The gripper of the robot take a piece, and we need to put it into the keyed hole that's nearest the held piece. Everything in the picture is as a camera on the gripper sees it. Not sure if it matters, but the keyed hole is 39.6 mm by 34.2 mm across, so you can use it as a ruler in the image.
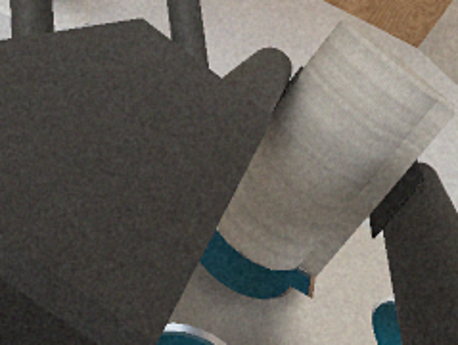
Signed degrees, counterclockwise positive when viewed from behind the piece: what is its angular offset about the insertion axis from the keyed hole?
-2

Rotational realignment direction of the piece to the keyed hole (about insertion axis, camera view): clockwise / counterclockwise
counterclockwise

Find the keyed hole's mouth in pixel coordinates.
[245, 244]

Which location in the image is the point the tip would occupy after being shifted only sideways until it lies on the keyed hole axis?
[255, 232]

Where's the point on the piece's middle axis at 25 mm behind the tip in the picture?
[306, 161]

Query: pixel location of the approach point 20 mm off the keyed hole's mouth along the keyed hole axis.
[282, 194]

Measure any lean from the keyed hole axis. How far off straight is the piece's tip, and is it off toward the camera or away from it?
7°, toward the camera

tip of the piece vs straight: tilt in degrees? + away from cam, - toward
-7°

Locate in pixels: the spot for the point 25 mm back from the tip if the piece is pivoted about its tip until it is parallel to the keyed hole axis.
[299, 161]

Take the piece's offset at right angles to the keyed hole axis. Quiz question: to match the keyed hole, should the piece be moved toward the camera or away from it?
Toward it

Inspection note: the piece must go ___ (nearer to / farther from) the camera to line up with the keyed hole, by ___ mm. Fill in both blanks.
Nearer to, 2 mm

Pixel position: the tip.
[253, 226]

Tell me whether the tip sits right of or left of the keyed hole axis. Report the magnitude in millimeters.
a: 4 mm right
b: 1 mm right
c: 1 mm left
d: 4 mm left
c

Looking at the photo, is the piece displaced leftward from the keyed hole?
Yes

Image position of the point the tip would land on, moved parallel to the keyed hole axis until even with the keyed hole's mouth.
[244, 239]

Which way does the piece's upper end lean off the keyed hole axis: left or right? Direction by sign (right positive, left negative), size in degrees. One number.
3

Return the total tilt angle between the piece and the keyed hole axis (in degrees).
8
